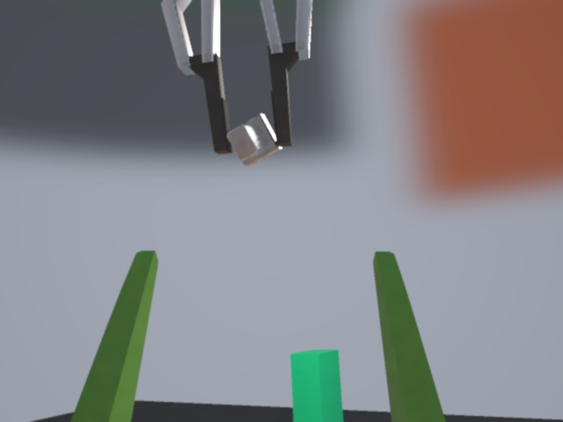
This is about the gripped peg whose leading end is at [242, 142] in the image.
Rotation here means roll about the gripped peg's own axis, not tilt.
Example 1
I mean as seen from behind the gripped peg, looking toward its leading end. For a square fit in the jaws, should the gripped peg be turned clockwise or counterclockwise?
Counterclockwise
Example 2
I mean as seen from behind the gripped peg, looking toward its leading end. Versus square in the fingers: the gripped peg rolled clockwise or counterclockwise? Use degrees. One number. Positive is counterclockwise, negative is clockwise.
-22
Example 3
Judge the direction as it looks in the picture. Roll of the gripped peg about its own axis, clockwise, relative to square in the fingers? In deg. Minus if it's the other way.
-22
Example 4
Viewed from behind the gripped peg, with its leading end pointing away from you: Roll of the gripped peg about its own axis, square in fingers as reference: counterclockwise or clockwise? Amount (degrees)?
22° clockwise
